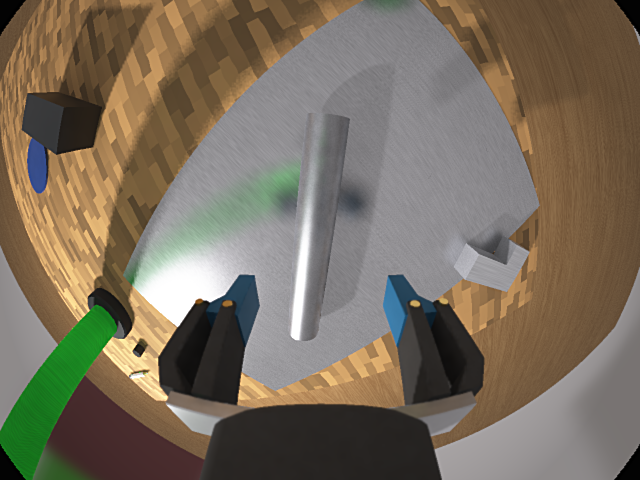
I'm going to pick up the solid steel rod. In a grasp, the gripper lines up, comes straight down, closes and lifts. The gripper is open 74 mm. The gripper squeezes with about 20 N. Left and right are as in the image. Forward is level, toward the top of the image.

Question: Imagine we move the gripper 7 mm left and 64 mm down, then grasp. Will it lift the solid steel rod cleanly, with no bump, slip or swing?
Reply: No.

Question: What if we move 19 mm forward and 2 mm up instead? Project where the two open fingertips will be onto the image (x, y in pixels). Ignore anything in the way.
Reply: (251, 264) and (390, 264)

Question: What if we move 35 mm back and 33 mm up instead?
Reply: (255, 374) and (386, 374)
